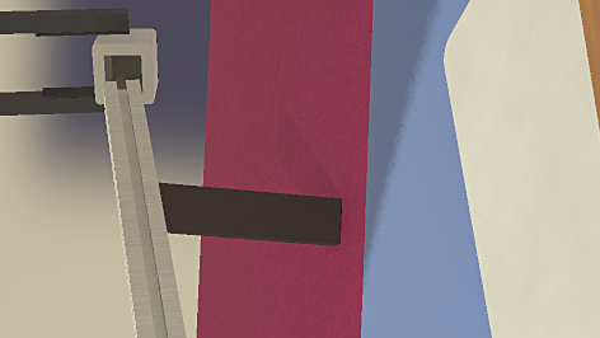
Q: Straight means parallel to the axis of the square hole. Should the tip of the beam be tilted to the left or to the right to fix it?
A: The tip should be tilted to the right.
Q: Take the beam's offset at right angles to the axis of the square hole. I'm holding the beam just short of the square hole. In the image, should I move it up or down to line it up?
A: up
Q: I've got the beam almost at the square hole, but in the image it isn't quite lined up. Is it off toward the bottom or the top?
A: bottom
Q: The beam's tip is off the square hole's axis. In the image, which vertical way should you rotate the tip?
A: Down
